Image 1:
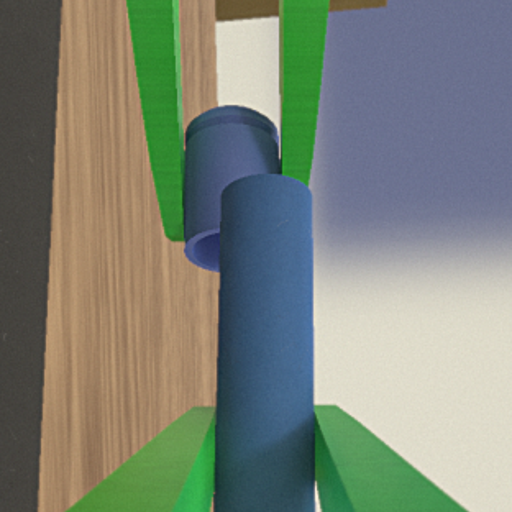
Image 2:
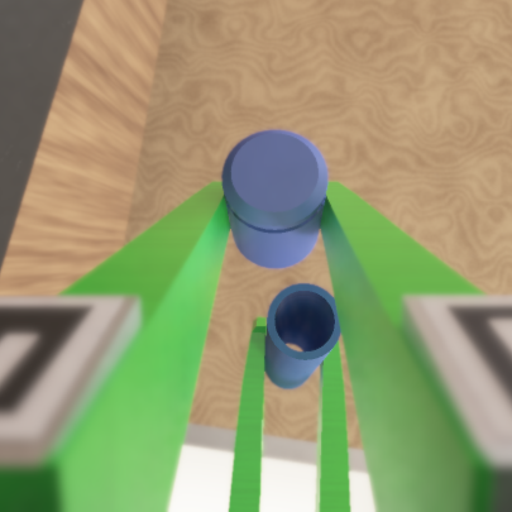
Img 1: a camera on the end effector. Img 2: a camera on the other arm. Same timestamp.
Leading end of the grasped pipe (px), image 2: [304, 320]
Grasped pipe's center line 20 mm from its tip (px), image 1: [265, 319]
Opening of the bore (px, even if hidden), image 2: [275, 226]
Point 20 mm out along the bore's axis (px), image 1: [234, 356]
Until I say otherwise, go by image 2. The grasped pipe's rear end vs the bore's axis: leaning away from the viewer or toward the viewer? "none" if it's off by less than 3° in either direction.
none
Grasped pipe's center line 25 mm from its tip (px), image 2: [296, 340]
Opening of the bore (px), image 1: [233, 251]
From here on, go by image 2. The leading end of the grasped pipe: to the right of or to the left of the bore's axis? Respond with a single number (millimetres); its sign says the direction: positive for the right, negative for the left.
6.9
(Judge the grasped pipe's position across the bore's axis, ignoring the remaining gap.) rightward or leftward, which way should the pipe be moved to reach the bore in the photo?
leftward
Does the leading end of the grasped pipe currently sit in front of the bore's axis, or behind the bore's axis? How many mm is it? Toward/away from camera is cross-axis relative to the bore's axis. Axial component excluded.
18.1 mm in front
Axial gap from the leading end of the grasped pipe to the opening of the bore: 0.7 mm
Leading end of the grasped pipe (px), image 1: [266, 199]
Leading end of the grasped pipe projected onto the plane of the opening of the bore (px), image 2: [304, 319]
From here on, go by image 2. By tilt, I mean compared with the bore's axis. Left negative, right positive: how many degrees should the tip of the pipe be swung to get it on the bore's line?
-2°
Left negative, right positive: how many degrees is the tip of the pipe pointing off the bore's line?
2°
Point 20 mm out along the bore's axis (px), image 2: [275, 256]
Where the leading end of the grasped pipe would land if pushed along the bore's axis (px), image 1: [266, 195]
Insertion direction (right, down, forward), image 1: [-0.02, -0.96, 0.27]
